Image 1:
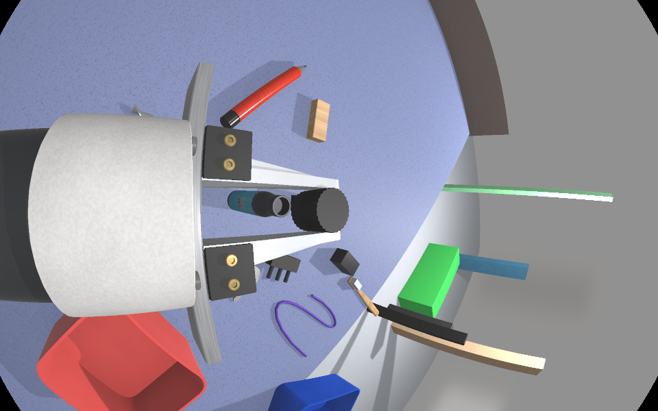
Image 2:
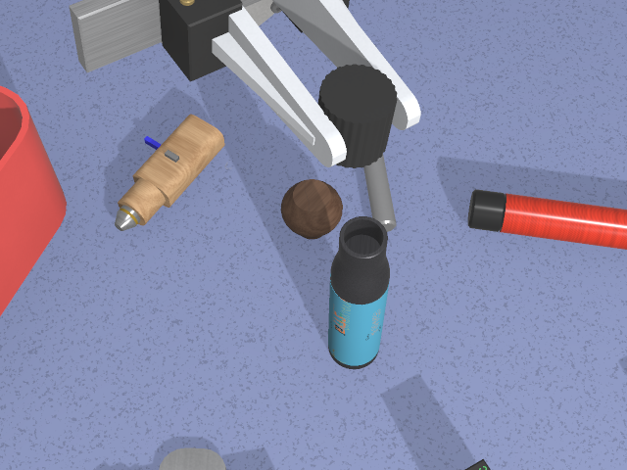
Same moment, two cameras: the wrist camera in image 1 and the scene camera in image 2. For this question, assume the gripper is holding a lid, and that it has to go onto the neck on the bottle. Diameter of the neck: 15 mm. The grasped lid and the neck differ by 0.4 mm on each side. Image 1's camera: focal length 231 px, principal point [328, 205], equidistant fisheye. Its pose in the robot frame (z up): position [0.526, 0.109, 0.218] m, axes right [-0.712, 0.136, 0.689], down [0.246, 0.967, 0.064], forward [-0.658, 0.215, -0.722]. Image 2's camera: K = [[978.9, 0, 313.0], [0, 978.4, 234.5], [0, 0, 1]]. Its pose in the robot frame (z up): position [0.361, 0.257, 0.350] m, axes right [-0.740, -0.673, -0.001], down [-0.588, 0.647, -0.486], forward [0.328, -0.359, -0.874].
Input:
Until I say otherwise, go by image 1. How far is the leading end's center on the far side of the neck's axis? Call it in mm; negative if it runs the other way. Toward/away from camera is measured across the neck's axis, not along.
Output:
-10
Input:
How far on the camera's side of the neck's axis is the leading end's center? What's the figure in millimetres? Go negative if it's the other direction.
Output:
10
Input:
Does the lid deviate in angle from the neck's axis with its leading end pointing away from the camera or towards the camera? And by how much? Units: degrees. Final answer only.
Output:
away, 1°
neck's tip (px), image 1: [281, 206]
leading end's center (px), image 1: [307, 210]
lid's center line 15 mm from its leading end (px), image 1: [327, 210]
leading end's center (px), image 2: [350, 138]
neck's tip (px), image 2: [363, 236]
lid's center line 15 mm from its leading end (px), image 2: [356, 103]
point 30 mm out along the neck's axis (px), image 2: [368, 185]
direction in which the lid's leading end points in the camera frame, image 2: [-0.08, 0.54, 0.84]
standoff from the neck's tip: 40 mm
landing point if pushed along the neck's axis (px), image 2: [346, 212]
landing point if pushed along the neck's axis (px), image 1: [269, 205]
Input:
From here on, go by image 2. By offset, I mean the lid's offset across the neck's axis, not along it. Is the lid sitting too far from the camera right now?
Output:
Yes
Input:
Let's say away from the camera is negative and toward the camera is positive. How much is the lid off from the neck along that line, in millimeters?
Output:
-8 mm
